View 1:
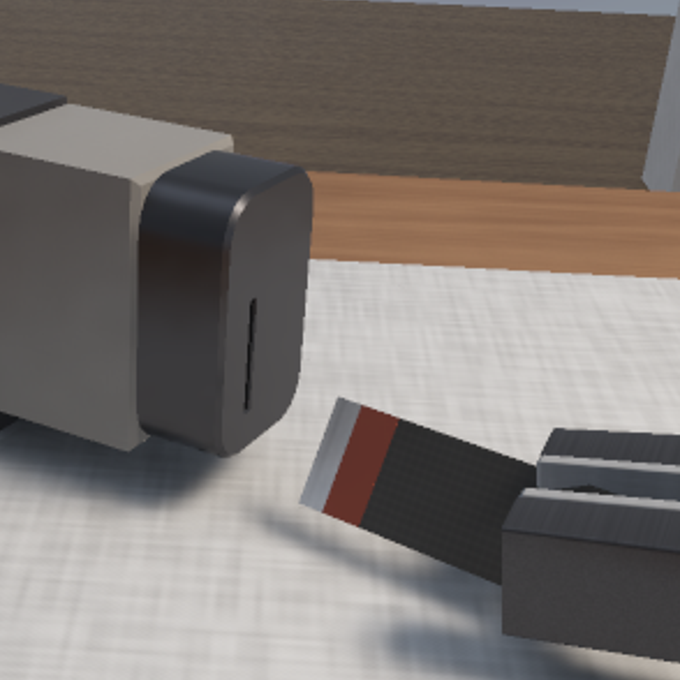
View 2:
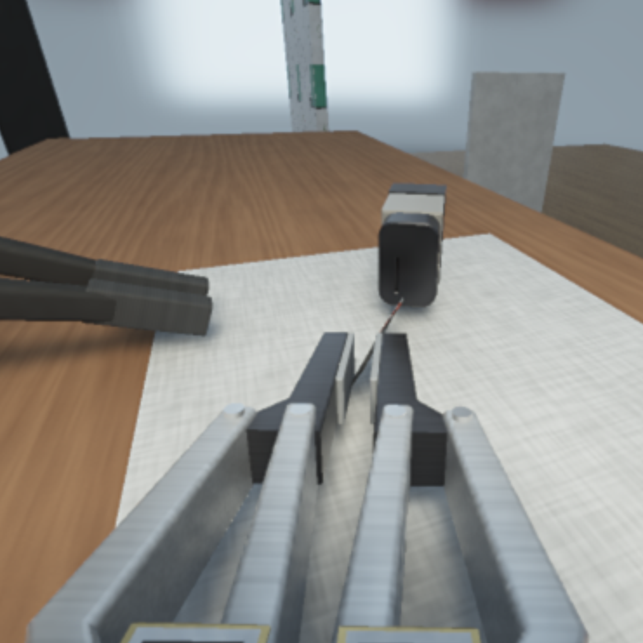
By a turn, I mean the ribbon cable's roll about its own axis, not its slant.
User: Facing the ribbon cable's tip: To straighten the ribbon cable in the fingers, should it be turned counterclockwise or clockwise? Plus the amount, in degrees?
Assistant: Clockwise, 30°
